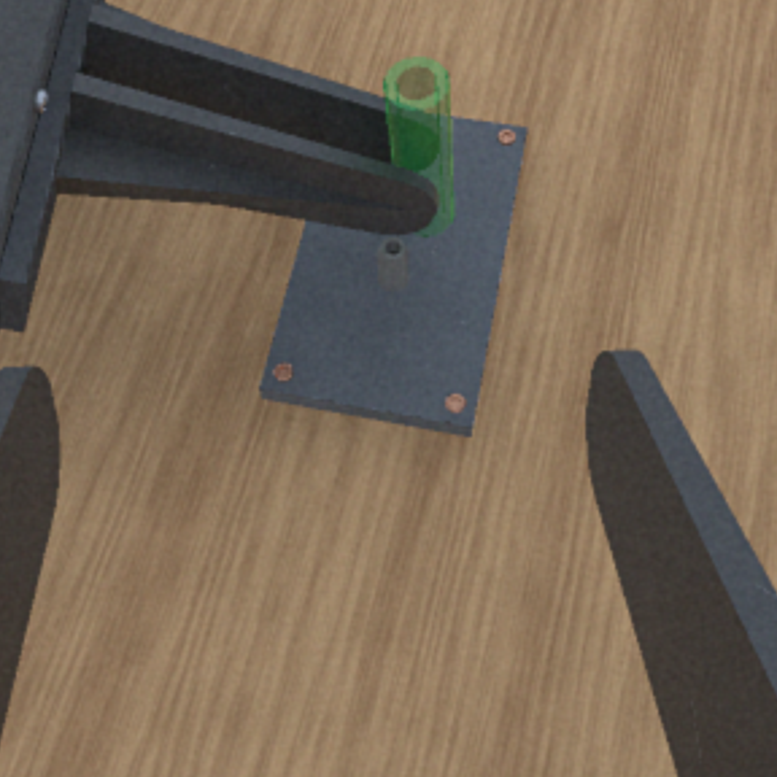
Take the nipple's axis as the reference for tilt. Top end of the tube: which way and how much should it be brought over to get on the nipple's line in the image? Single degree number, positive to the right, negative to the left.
4°
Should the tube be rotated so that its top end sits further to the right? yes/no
yes
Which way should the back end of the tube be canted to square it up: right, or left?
It should be canted right.
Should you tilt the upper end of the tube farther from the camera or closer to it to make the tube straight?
farther
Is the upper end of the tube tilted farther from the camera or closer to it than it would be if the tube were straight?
closer
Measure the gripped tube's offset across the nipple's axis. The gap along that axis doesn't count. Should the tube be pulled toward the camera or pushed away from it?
pulled
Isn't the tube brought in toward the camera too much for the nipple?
No
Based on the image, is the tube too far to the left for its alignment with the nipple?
No
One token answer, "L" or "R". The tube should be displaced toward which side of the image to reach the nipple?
L
